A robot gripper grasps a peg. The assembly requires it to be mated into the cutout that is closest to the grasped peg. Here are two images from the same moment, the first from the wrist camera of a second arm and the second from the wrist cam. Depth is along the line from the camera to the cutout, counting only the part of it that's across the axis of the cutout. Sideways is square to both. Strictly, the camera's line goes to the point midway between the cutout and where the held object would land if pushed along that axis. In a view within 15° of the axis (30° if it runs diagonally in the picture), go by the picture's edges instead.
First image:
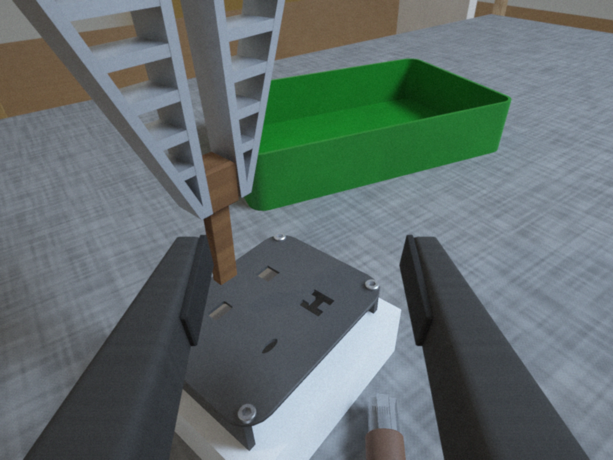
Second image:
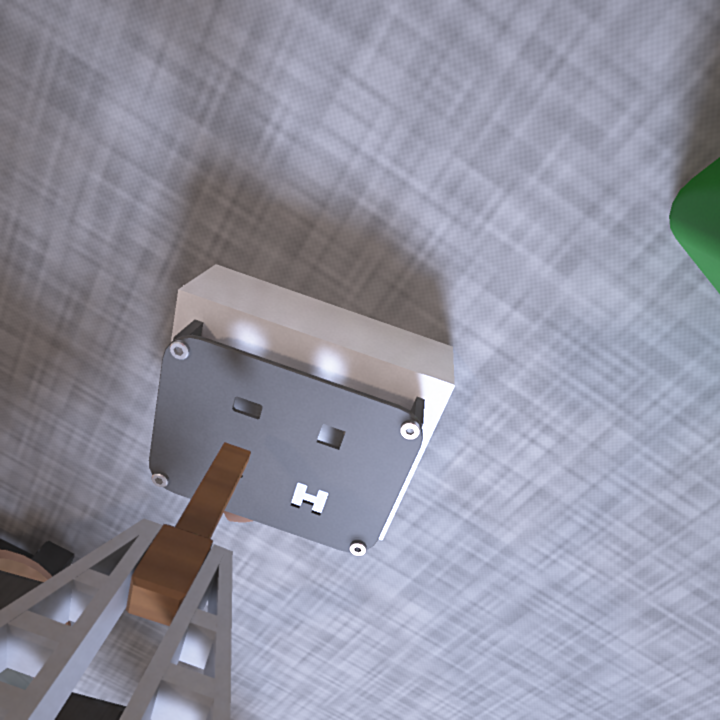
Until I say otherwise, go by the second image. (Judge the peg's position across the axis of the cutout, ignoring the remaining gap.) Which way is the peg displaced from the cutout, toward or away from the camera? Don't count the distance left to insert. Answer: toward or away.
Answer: away
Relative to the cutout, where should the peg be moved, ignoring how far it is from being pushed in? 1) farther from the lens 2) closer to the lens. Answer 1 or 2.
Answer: 2
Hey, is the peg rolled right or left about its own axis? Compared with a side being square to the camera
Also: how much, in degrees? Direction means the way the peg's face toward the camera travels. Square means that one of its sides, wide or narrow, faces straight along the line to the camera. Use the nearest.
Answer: left, 9 deg
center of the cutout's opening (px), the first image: (220, 310)
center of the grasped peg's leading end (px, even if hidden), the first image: (225, 277)
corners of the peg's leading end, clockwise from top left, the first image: (215, 280), (229, 271), (235, 275), (221, 285)
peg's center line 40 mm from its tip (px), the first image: (212, 186)
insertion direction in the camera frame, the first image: [0.03, 0.80, 0.61]
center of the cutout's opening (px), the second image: (247, 408)
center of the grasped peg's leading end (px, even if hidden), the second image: (236, 451)
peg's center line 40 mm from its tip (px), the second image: (173, 568)
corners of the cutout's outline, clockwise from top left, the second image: (234, 395), (263, 405), (259, 420), (231, 410)
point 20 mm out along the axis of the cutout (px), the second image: (222, 446)
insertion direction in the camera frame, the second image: [0.15, -0.44, 0.89]
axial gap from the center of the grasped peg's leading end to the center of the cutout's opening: 17.0 mm
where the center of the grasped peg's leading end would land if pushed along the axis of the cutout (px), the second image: (256, 418)
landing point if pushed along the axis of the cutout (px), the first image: (231, 308)
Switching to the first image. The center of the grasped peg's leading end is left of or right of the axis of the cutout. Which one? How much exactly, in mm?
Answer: right, 4.6 mm
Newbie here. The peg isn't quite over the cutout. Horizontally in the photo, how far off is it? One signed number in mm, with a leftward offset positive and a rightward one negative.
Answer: -4.6 mm
